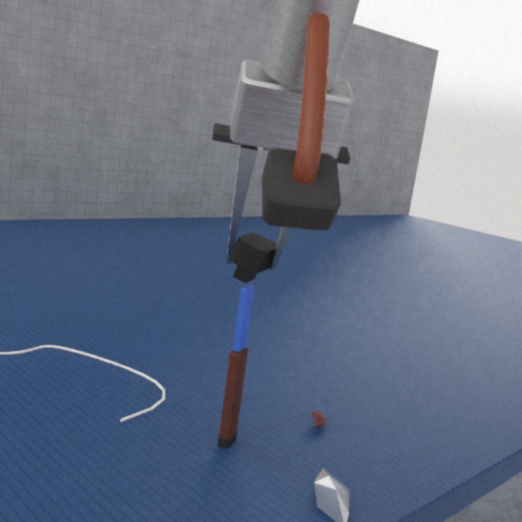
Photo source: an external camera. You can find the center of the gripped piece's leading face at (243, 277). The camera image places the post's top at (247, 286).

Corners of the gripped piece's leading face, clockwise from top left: (232, 276), (242, 272), (255, 279), (245, 283)
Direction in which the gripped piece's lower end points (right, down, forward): [-0.39, 0.88, 0.28]
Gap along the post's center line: 7 mm
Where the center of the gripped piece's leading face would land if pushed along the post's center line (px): (242, 285)
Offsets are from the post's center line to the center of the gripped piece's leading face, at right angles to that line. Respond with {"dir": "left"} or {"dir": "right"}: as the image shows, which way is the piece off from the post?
{"dir": "left"}
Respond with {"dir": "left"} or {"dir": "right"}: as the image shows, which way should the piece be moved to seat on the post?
{"dir": "right"}
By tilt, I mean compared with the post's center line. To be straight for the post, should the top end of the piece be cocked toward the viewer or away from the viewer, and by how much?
Away from the viewer, 5°
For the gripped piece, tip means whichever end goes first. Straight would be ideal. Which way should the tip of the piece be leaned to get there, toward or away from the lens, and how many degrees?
Toward the lens, 5°
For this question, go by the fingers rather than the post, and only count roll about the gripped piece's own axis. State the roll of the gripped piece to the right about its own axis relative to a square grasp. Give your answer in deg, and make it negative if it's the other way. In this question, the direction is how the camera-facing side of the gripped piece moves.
-28
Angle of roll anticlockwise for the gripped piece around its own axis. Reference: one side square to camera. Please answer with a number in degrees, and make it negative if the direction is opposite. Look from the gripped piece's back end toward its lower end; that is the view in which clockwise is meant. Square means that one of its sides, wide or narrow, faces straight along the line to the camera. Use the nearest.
-16
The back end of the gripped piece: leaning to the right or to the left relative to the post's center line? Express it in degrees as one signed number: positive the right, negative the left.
+15
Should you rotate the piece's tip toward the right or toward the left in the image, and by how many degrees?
Toward the right, 15°
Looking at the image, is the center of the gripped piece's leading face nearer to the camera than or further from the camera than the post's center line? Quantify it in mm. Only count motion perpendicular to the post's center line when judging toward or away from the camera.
Can't tell exactly from this view: probably between 9 mm nearer and 5 mm further. I'd look again from closer, or from another side.
